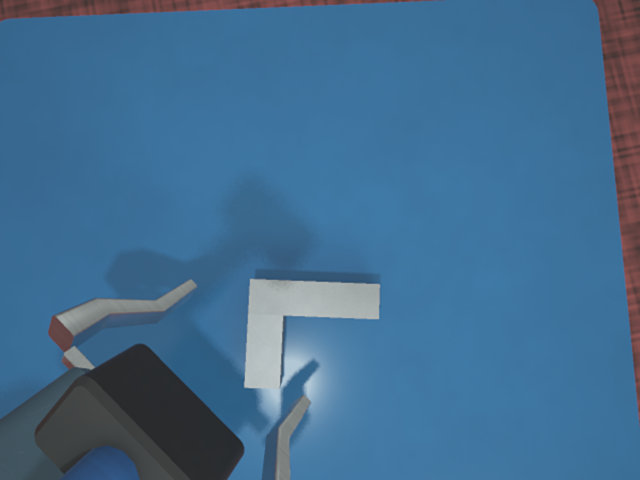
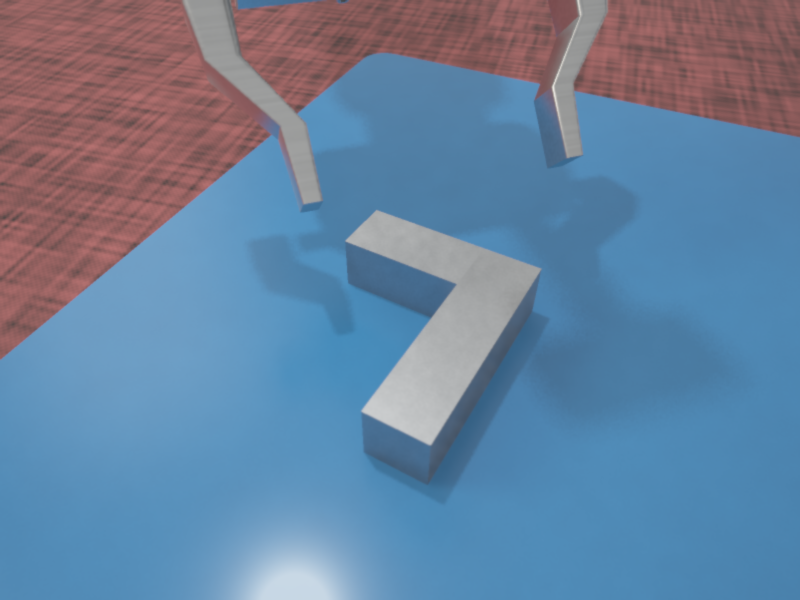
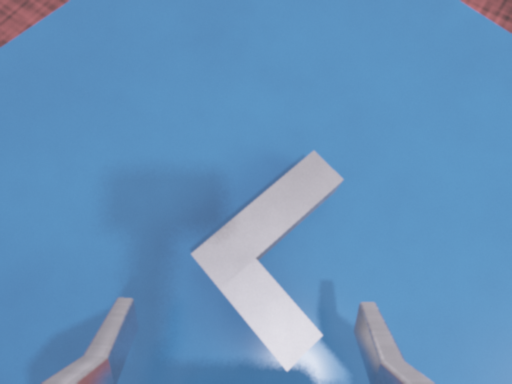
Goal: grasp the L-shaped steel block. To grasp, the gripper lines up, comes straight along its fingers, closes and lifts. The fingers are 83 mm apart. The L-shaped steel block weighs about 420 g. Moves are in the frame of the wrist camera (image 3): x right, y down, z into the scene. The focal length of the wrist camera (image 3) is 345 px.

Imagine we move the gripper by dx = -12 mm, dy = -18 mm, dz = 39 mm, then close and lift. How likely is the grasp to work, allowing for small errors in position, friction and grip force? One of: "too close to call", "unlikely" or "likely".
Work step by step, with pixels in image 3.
Open fingertips: (139, 248) and (308, 252)
Their height above the table: 11 mm
Way in: clear.
The fingers overlap it by 21 mm from their tips.
Width at the pads: 41 mm
Once gripped, the pads press on it about 25° from head-on.
Weight: about 420 g
Center of mass: (269, 251)
The pads can hold that.
Answer: likely

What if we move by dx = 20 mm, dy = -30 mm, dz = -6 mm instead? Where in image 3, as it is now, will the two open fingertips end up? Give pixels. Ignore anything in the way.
(185, 236) and (415, 241)

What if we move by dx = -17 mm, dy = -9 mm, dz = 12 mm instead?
(105, 281) and (306, 284)

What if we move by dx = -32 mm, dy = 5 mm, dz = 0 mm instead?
(50, 326) and (271, 330)

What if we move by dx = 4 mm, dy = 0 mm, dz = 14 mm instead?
(157, 302) and (357, 306)
